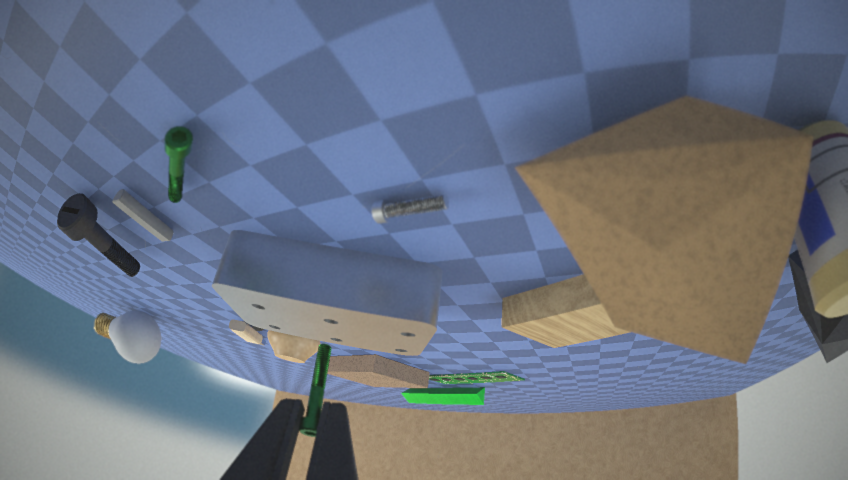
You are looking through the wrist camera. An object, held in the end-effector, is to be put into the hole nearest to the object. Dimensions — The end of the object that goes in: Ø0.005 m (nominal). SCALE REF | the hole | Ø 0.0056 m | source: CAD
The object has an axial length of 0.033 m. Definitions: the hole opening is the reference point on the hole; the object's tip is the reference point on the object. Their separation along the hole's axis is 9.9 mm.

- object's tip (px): (325, 347)
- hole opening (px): (331, 321)
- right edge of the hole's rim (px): (338, 323)
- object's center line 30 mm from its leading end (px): (311, 424)
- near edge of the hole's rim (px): (331, 319)
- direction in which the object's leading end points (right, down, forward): [0.00, -0.66, 0.75]
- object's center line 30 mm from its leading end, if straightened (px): (310, 428)
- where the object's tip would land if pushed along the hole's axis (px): (330, 321)

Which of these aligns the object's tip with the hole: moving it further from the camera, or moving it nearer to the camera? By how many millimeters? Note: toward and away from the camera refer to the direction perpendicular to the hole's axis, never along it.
0.0 mm

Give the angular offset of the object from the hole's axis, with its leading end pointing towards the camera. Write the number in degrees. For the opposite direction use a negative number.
-20

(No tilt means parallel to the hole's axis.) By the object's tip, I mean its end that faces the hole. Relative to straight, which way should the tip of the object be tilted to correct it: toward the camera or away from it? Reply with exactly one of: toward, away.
toward

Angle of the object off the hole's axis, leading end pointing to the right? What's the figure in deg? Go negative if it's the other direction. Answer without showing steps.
0
